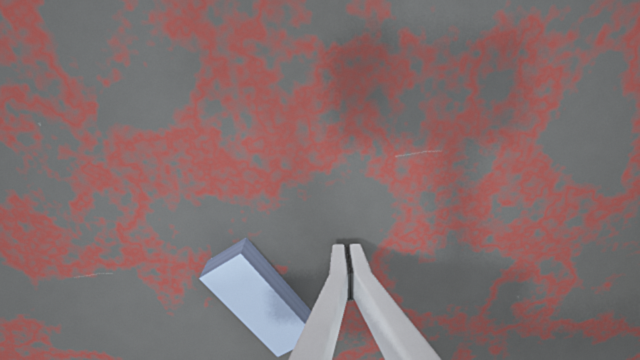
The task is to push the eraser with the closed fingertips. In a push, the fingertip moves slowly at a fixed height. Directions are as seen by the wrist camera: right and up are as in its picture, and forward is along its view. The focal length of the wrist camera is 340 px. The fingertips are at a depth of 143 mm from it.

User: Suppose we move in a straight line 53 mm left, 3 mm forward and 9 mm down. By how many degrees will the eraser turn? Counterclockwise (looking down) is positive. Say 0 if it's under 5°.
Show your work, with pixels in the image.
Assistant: The push goes from [346, 256] to [221, 275].
In the image, it goes mostly left.
The center of mass is at [262, 299].
The push's line passes above the center of mass.
Pushing left, above the center of mass, turns it counterclockwise.
Answer: 39
